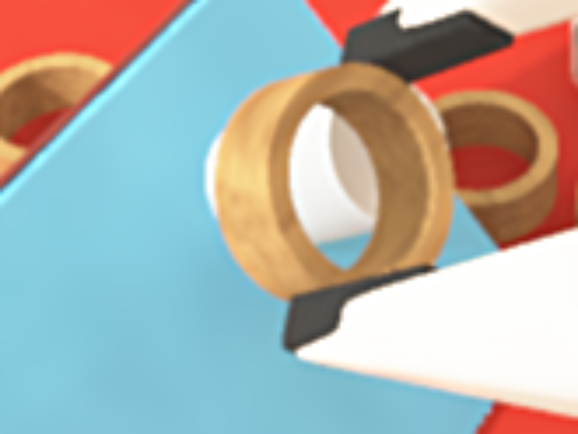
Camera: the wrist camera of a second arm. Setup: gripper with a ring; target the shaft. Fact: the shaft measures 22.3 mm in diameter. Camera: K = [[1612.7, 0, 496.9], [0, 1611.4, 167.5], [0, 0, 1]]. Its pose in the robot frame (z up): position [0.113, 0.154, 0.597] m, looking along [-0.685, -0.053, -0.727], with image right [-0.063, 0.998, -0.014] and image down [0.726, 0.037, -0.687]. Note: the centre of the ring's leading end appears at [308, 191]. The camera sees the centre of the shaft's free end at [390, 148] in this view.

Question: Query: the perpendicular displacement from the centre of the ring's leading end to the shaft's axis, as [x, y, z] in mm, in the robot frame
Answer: [-15.3, 12.2, -5.5]

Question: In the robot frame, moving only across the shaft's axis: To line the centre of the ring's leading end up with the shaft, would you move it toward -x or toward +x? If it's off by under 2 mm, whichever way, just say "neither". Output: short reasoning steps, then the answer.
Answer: Move toward the bottom of the picture ≈ -2.7 mm, along [0.66, 0.31, -0.68]
Move further from the camera ≈ 20.1 mm, along [-0.67, 0.64, -0.36]
x: -2.7 × 0.66 + 20.1 × -0.67 = -15.2 mm
=> -x

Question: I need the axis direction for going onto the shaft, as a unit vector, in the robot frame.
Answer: [-0.33, -0.70, -0.63]

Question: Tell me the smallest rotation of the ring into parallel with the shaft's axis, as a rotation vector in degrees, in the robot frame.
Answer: [3, -2, 1]

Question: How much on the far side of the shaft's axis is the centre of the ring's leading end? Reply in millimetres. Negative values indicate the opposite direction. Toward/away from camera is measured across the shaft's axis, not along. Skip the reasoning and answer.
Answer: -20.1

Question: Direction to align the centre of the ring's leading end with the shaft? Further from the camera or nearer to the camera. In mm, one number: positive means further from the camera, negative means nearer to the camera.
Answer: +20.1

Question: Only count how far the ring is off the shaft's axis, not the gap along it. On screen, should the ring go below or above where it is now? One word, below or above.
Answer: above

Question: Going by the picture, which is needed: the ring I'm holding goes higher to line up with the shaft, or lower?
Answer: higher

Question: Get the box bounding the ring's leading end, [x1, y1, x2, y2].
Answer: [212, 78, 395, 305]

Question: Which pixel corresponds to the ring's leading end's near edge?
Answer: [216, 218]

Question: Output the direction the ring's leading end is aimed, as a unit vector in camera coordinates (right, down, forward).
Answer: [-0.69, 0.12, 0.71]

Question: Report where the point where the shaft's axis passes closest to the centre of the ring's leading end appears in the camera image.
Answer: [412, 141]

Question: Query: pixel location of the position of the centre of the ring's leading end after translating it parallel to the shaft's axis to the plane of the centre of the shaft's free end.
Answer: [286, 197]

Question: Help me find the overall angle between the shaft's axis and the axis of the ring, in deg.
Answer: 3°
